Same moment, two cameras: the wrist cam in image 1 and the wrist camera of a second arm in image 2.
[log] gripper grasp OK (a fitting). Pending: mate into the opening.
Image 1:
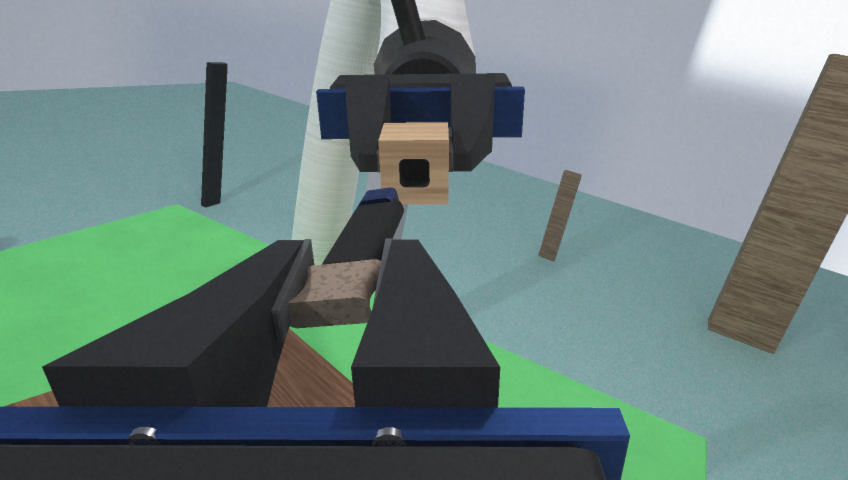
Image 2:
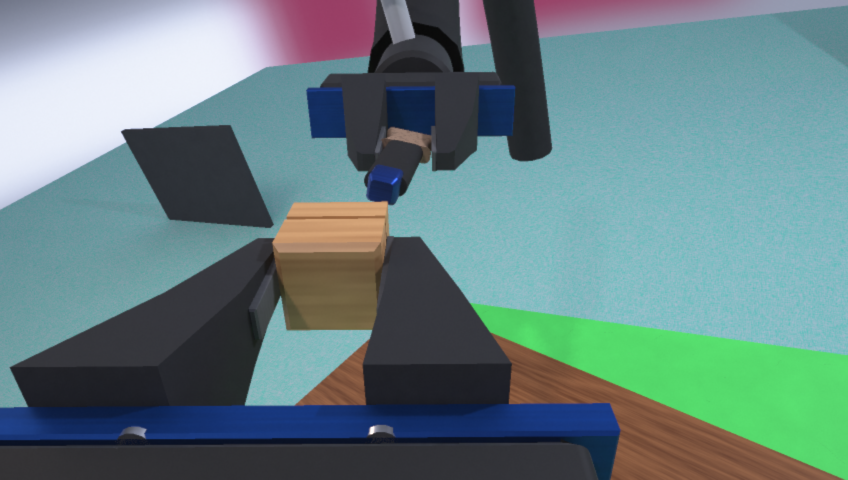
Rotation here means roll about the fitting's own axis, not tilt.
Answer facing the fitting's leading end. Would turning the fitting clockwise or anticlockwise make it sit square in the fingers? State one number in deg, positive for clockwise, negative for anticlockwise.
-11
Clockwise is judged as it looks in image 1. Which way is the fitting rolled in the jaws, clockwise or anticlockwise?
anticlockwise
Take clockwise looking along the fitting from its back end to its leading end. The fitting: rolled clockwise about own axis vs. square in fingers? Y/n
no
